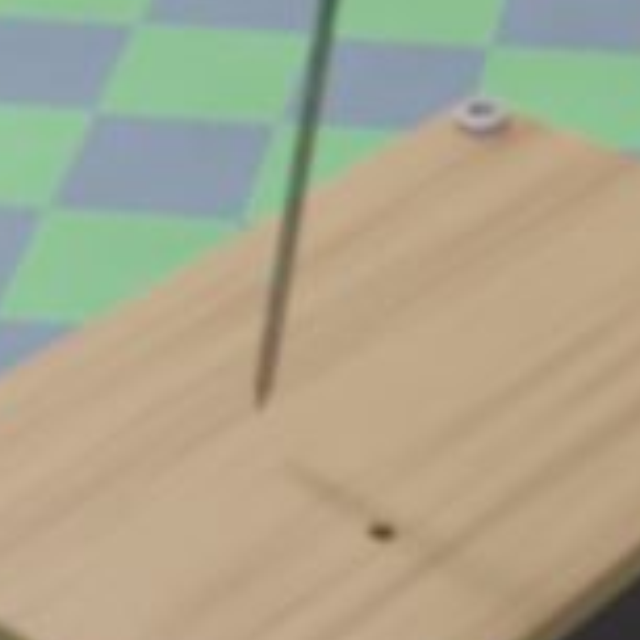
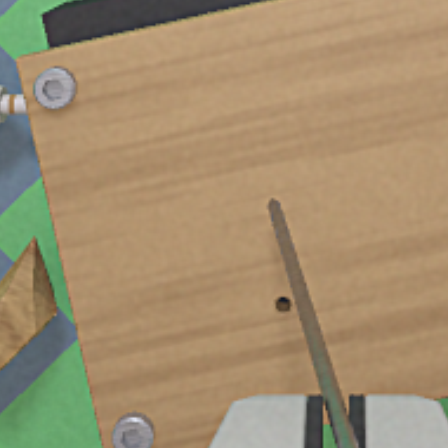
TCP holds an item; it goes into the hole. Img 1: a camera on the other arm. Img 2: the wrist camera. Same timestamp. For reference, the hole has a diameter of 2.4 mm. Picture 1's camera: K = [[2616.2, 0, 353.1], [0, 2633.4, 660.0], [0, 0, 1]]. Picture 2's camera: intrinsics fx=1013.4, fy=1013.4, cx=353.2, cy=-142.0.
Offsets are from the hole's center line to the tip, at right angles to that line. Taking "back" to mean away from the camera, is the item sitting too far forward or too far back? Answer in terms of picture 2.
too far forward

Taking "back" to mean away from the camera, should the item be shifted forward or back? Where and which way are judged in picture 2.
back

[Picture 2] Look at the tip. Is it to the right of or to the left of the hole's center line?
left

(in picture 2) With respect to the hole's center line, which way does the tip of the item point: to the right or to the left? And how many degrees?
left, 11.6°

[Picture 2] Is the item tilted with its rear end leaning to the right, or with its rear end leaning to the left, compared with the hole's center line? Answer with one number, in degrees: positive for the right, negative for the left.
11.6
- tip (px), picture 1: (258, 411)
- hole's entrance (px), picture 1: (382, 530)
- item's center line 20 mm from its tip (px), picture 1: (290, 223)
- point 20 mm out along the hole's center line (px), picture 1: (380, 348)
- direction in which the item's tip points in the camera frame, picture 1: [-0.17, 0.80, 0.58]
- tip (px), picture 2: (271, 198)
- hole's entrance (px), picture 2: (283, 306)
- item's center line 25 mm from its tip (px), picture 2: (294, 274)
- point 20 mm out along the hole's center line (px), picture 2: (272, 372)
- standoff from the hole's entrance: 3.9 mm
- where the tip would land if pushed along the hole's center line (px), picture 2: (273, 190)
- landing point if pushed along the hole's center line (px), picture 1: (260, 445)
